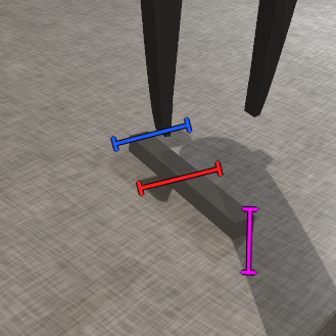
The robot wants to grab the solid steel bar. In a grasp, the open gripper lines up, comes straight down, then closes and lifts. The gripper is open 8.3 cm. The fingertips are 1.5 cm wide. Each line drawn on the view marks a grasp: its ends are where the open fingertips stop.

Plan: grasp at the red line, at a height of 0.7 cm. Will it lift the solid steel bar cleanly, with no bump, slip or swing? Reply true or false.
true
